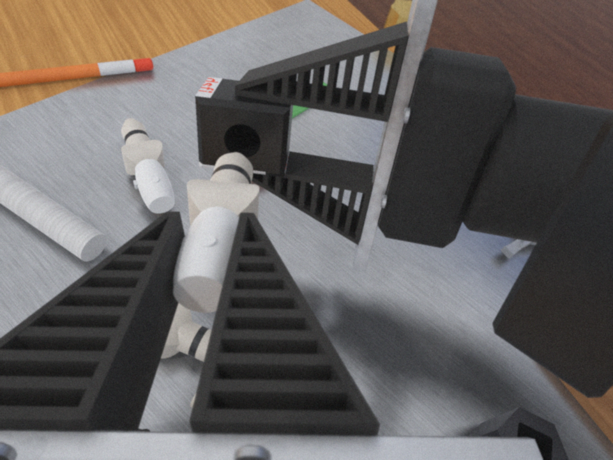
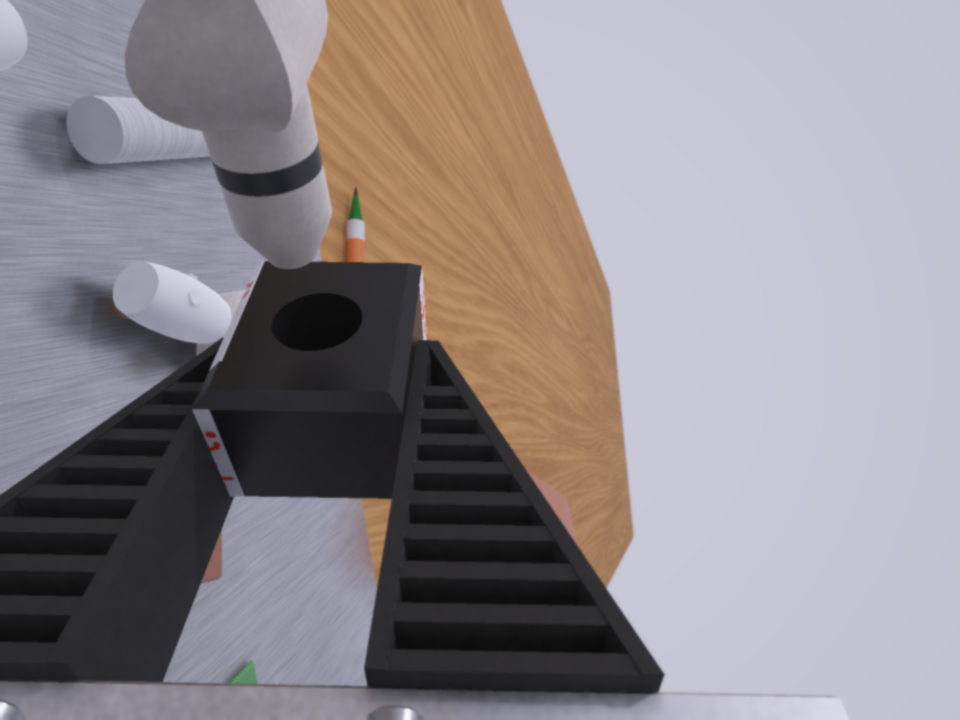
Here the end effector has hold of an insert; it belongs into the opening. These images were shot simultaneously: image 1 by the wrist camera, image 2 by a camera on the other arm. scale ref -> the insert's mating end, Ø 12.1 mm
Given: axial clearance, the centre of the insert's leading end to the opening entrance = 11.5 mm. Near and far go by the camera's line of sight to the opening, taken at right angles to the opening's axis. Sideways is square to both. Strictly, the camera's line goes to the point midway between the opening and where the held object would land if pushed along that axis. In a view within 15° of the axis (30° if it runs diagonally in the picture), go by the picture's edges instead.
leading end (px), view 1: [236, 160]
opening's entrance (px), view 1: [242, 141]
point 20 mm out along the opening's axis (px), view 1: [231, 170]
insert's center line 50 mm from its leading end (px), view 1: [208, 265]
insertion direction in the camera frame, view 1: [0.06, -0.61, 0.79]
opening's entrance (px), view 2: [317, 320]
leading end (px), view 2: [292, 254]
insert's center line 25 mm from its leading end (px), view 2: [242, 61]
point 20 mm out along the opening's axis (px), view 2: [290, 195]
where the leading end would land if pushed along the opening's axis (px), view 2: [308, 321]
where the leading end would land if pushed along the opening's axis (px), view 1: [242, 144]
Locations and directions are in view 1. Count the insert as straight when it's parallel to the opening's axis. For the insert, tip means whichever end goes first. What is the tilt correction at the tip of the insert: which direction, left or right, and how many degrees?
Right, 3°
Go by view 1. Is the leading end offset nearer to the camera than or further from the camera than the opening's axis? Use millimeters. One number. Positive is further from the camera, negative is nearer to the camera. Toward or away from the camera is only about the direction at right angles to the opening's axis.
+1.2
